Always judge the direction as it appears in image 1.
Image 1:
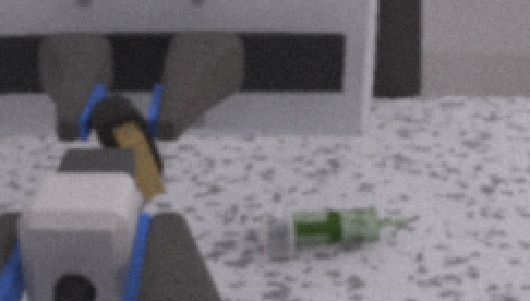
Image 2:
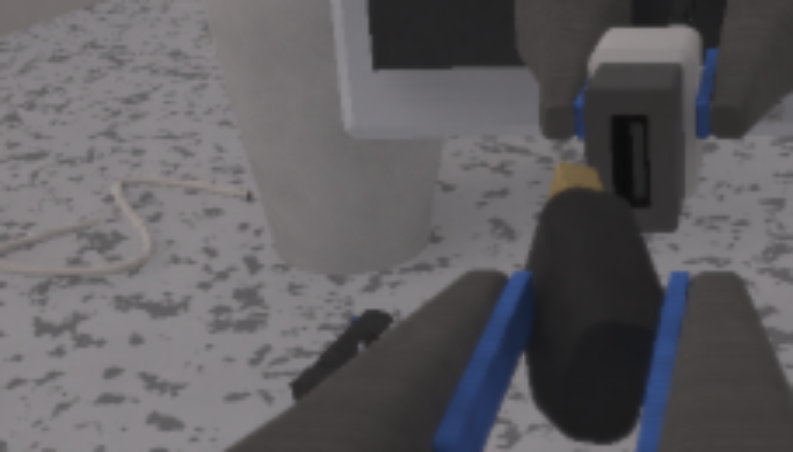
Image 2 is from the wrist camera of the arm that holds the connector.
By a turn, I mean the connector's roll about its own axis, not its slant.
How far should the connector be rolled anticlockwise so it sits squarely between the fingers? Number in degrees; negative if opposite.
-20

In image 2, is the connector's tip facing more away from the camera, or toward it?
Away
